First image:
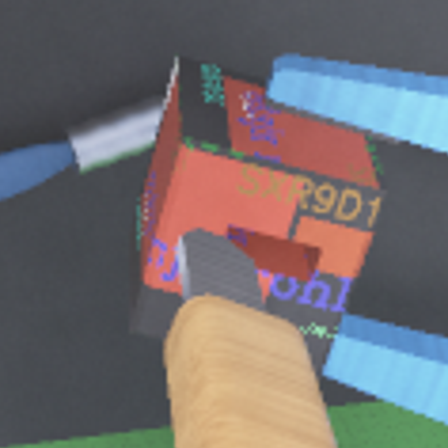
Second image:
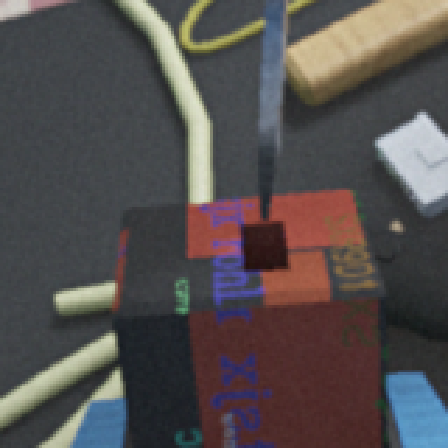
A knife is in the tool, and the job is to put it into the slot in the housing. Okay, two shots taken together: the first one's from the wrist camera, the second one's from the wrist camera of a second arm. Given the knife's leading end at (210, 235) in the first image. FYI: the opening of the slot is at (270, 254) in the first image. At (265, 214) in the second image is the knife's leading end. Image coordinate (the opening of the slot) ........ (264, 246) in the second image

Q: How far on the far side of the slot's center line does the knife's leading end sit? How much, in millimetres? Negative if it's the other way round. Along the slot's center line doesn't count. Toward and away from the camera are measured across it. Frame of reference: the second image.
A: 9.0
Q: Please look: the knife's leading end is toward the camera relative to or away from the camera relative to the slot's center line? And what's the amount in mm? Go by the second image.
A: Away, 9.0 mm
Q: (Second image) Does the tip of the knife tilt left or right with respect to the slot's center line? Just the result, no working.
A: Left
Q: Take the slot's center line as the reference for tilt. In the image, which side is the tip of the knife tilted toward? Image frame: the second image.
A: Left
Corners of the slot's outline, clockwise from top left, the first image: (228, 224), (323, 248), (311, 282), (217, 259)
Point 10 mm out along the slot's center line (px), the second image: (258, 166)
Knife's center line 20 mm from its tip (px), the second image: (274, 54)
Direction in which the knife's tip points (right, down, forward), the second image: [-0.06, 0.82, 0.57]
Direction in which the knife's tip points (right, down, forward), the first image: [-0.13, -0.49, 0.86]
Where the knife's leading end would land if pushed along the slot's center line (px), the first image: (210, 235)
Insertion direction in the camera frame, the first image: [-0.09, -0.59, 0.80]
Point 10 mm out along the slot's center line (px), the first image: (275, 286)
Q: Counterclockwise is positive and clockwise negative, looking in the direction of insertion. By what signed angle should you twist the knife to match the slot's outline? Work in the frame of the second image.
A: +6°
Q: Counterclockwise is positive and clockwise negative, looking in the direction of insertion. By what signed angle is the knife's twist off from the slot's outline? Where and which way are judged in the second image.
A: -6°
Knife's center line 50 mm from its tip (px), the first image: (241, 378)
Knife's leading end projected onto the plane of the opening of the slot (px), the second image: (265, 216)
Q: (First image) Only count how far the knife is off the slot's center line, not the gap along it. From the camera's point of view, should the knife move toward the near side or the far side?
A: Toward the far side.
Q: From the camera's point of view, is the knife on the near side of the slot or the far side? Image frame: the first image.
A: The near side.
